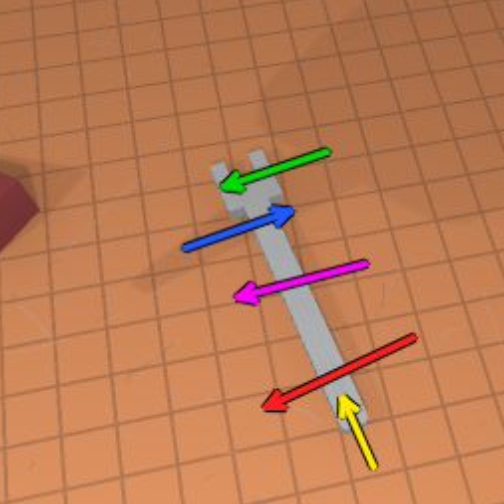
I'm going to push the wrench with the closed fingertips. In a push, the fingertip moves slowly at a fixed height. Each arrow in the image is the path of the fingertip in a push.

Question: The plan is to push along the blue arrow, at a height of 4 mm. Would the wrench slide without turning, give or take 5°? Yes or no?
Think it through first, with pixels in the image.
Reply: The push goes from (185, 248) to (290, 211).
In the image, it goes mostly right.
The center of mass is at (286, 272).
The push's line passes above the center of mass.
Pushing right, above the center of mass, turns it clockwise.
Answer: No
